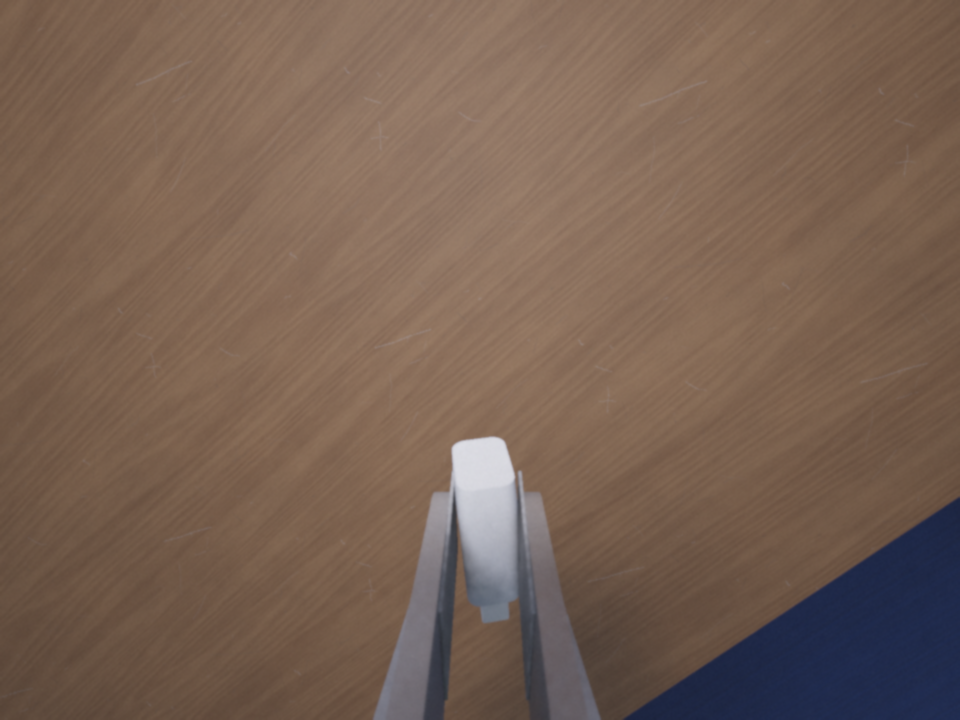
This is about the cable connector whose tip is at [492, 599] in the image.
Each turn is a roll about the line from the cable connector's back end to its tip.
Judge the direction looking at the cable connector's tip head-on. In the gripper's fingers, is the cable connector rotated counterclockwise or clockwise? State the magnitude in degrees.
Clockwise, 8°

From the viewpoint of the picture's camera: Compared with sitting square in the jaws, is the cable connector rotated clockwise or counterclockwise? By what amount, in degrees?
Counterclockwise, 8°

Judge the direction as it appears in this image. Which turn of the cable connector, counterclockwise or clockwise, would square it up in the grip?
Clockwise
